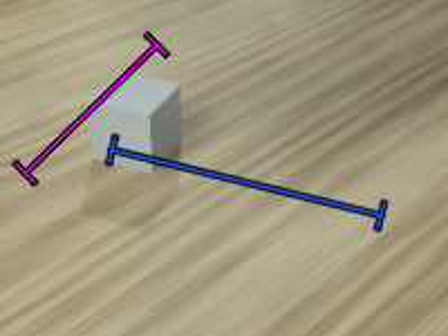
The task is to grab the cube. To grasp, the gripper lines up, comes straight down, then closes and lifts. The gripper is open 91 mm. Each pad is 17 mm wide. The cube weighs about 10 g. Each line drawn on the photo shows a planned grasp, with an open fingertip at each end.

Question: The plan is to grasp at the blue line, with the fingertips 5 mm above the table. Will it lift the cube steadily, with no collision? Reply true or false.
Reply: false
